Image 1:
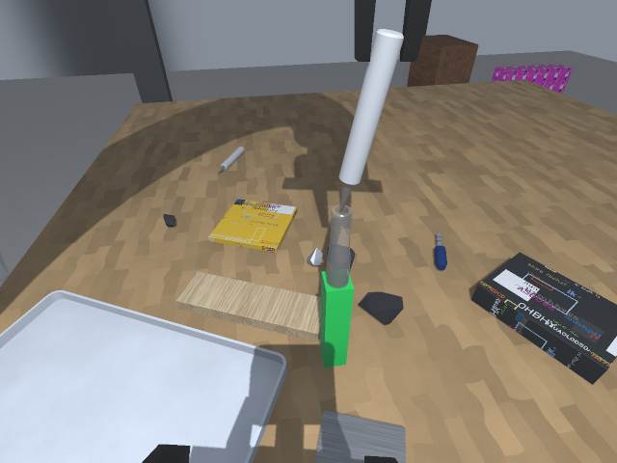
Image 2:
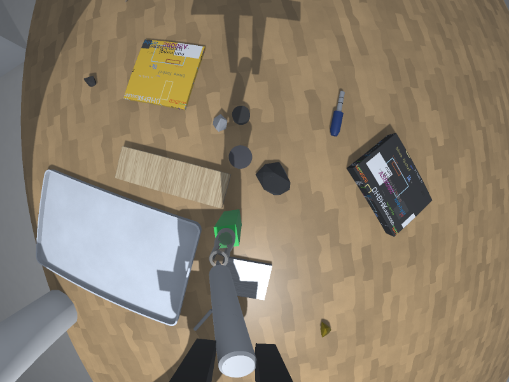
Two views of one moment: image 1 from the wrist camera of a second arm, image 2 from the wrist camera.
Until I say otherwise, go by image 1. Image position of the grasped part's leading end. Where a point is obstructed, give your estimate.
(341, 207)
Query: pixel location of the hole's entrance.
(341, 209)
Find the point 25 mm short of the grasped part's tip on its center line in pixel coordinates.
(351, 171)
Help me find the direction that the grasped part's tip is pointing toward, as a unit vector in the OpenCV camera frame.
[-0.16, 0.76, 0.63]
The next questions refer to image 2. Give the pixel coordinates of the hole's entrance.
(218, 259)
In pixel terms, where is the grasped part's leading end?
(217, 261)
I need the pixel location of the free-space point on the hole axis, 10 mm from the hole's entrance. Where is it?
(216, 264)
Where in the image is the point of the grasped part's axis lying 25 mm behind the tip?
(220, 278)
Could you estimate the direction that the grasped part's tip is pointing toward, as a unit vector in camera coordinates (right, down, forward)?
[-0.20, -0.10, 0.98]
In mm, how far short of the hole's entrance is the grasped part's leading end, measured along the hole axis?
2.2 mm
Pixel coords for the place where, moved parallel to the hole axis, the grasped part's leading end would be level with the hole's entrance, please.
(218, 260)
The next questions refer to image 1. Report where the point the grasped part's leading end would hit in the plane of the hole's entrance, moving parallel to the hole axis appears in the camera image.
(341, 210)
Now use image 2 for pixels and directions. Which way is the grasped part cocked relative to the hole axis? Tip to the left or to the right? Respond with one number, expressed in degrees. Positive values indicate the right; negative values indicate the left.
-10
